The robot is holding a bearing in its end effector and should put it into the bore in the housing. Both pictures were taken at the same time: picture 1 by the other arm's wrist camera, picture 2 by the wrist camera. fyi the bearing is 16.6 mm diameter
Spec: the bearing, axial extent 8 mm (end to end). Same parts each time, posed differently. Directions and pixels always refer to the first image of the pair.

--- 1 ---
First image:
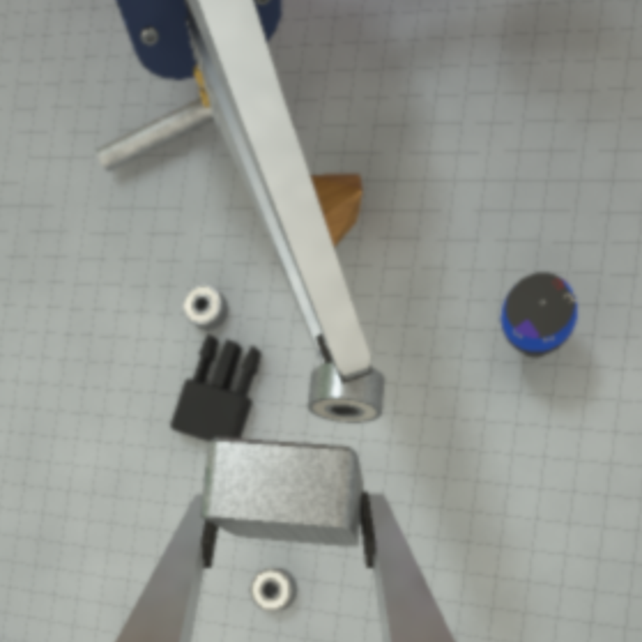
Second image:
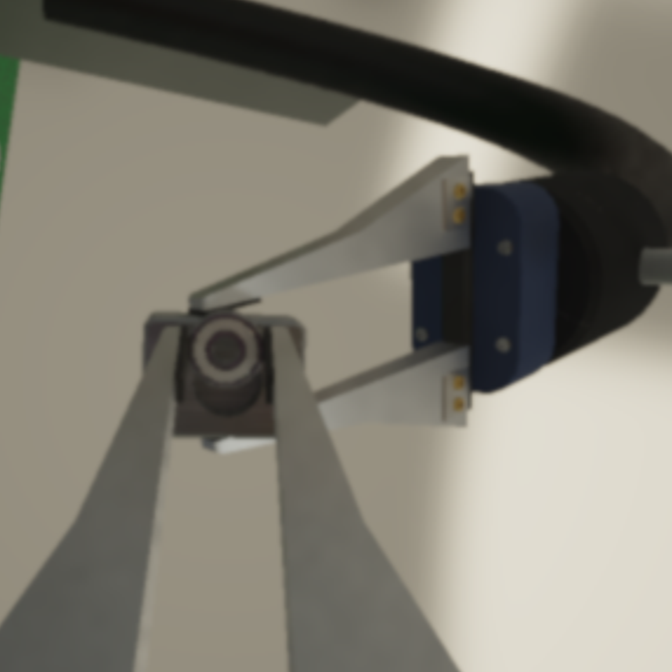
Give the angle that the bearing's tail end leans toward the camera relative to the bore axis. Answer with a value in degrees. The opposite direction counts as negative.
-4

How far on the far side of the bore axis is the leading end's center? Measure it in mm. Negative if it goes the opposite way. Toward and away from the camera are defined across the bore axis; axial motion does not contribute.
0

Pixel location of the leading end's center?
[344, 410]

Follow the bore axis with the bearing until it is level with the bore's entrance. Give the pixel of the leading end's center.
[339, 465]

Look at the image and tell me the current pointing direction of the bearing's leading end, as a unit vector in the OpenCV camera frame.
[-0.11, 0.98, -0.18]

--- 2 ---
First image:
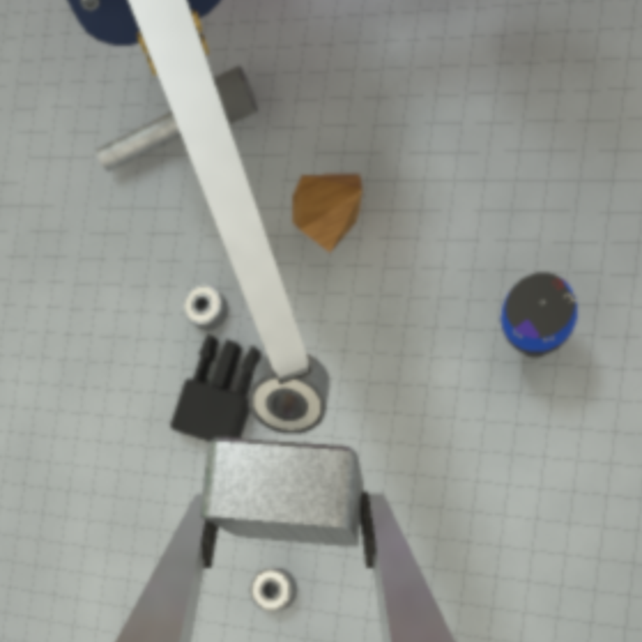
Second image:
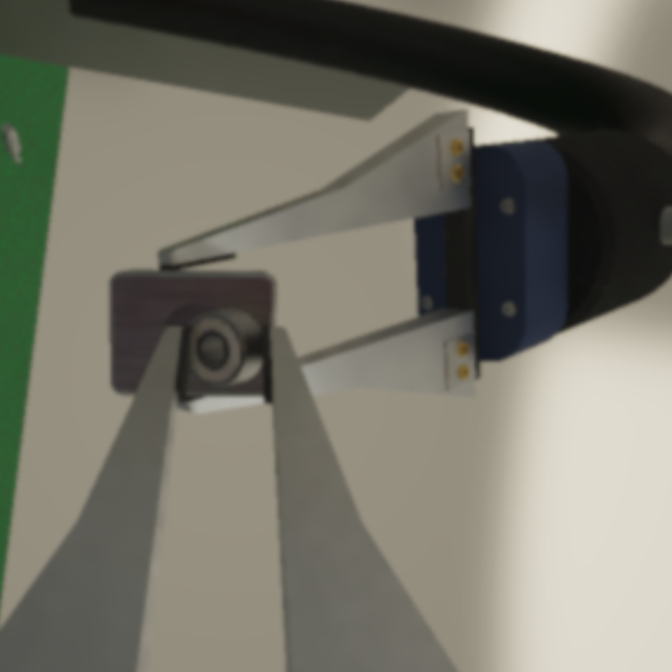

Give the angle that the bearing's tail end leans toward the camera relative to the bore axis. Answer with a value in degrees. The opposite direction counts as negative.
-33

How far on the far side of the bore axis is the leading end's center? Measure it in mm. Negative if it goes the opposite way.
-9

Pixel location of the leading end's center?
[286, 404]

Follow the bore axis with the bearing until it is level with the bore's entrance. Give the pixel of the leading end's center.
[282, 451]

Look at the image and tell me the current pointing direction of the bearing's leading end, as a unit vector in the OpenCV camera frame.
[-0.13, 0.76, -0.64]

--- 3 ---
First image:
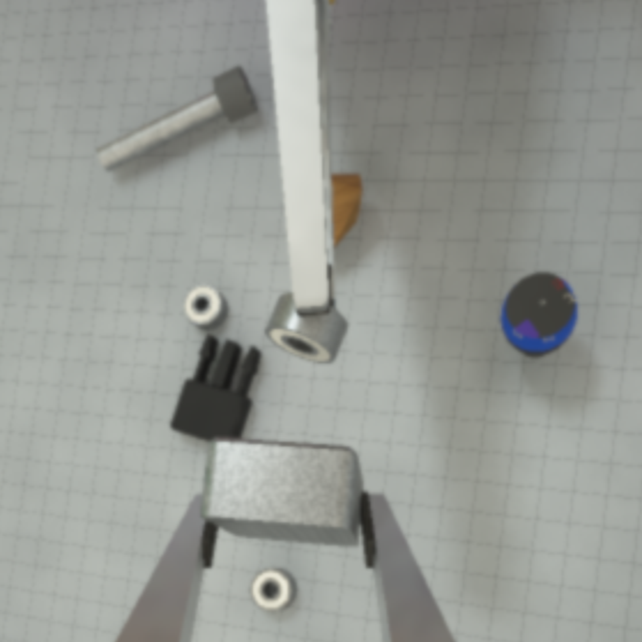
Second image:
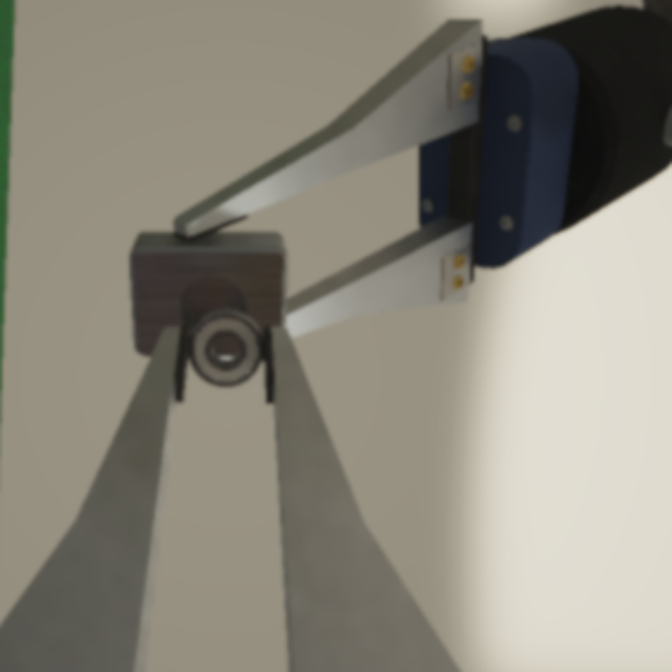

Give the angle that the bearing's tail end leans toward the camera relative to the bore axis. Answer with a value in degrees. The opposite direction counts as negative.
1

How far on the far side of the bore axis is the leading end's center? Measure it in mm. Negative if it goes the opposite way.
-3

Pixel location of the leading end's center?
[299, 345]

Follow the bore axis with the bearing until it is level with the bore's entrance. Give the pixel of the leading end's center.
[288, 456]

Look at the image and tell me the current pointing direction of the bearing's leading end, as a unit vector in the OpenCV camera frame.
[-0.37, 0.92, -0.10]
